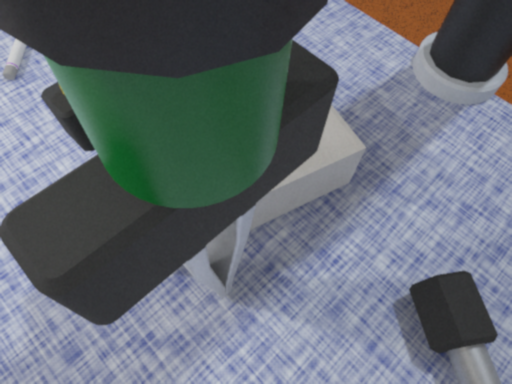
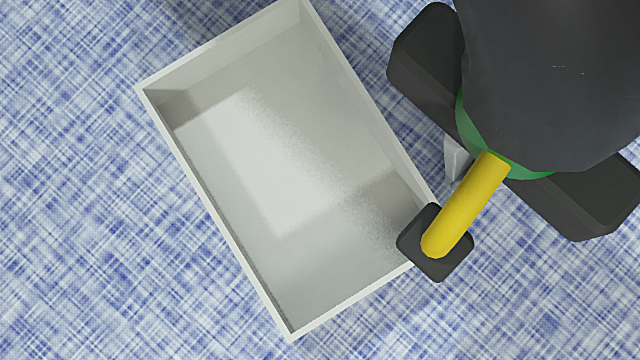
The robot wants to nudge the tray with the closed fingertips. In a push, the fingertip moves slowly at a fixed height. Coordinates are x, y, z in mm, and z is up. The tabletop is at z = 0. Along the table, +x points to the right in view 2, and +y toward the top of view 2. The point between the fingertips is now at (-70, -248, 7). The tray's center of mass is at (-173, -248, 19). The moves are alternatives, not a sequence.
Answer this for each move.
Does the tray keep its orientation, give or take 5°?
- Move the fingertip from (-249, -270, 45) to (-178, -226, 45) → No.
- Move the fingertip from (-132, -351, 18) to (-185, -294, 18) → No.
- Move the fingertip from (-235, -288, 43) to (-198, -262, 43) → Yes.
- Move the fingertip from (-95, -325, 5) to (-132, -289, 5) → Yes.
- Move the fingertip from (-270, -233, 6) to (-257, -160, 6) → No.
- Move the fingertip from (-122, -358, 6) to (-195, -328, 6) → No.
